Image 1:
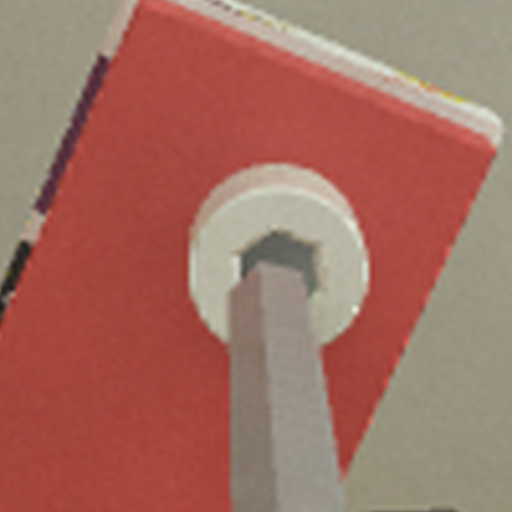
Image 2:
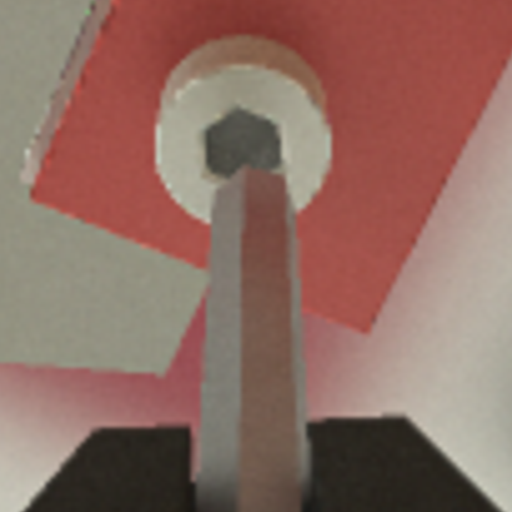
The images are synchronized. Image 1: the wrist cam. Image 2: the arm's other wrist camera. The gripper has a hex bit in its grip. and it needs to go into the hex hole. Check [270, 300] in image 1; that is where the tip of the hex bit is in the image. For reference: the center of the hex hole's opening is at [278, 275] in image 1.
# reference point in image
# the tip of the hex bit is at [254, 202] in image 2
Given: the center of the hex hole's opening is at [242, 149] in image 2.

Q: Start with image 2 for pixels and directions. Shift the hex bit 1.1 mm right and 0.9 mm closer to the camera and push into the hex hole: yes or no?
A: No. That move goes the wrong way. Turn the hex bit 9.1° clockwise, as seen from its tail end. Shift the hex bit 1.1 mm left and 0.9 mm closer to the camera. Then push it straight in.
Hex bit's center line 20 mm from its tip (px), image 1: [277, 373]
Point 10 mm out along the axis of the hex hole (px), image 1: [282, 305]
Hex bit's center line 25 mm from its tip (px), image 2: [254, 321]
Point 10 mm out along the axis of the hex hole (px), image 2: [242, 187]
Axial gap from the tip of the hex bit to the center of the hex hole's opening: 11.4 mm
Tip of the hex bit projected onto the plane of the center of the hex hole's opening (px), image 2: [254, 158]
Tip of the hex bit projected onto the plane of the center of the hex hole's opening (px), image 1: [267, 266]
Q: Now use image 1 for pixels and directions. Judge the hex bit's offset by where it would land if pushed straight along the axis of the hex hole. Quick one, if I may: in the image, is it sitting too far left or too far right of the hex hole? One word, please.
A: left
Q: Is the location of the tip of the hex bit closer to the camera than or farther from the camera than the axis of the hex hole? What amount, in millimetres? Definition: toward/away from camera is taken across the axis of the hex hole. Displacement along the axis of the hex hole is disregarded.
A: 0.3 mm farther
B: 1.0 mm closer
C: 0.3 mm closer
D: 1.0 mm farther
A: B
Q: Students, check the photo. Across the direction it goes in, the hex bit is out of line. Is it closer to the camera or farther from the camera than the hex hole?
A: Closer
